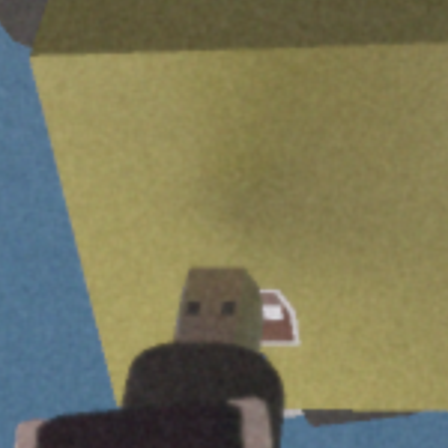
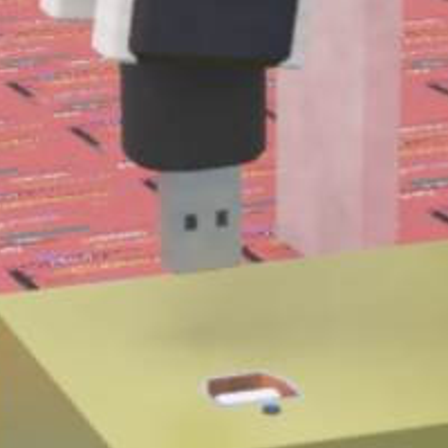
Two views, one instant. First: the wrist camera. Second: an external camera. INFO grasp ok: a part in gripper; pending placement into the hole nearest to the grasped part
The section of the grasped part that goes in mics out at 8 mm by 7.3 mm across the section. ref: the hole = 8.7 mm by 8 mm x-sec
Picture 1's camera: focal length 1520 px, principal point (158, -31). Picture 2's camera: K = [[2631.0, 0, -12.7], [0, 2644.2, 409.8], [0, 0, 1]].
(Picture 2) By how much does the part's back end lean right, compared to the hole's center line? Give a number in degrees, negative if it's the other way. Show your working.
Tip at (196, 261)
20 mm back along its center line: (192, 81)
If it were straight, that would be at (194, 80)
The difference has a component of 2.4 px left
At about 9.48 px/mm, that's 2.4 / 9.48 = 0.3 mm
Its back end leans asin(0.3 / 20) = 1° that way, so its tip points right
Answer: -1

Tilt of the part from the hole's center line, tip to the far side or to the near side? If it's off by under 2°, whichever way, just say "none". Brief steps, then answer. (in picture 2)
If it were straight, the part would be seen about 72° from end-on
It's seen about 71° from end-on
Its back end leans 72 - 71 = 1° to the near side, so its tip points to the far side
Answer: none

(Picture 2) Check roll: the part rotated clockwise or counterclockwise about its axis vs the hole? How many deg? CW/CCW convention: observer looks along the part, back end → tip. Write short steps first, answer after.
Across its tip, its midline runs from (161, 265) to (230, 256)
Matched to the hole, that would run from (161, 265) to (230, 256)
So it's rolled about 0°
Answer: 0°

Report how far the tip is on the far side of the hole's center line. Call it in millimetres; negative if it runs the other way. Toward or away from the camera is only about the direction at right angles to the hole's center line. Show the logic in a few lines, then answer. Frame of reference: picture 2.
Picture 2: tip at (196, 261), hole at (248, 388)
Picture 1: tip at (222, 290), hole at (252, 317)
Let g be the gap along the axis, d the offset away from picture 2's camera, and s the offset to the right in picture 2
s ≈ -5.5 mm
In picture 2 it looks 13.8 mm out along the axis: 0.93 g + 0.36 d = 13.8
In picture 1 it looks -2.3 mm out along the axis: 0.75 g - 0.65 d + 0.1 s = -2.3
Solving: g = 9.5 mm, d = 13.7 mm
Answer: 13.7
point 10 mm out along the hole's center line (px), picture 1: (244, 388)
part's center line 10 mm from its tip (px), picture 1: (210, 367)
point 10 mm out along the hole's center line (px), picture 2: (248, 298)
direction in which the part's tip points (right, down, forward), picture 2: [0.05, 0.93, 0.37]
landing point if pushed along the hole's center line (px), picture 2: (196, 344)
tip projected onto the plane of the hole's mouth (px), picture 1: (231, 224)
